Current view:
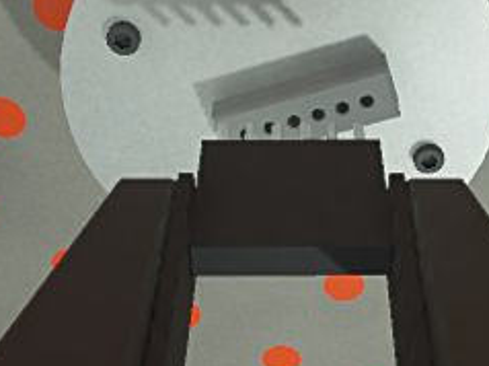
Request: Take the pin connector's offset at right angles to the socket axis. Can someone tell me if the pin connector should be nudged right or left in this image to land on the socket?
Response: It should be nudged right.

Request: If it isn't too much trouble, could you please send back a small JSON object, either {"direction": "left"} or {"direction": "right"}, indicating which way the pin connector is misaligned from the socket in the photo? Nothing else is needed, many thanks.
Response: {"direction": "left"}

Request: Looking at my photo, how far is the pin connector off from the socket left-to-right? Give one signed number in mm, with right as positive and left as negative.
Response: -2.0 mm

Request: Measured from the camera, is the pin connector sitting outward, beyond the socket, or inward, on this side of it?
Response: Inward

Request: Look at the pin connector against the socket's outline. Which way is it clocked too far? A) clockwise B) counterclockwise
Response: A
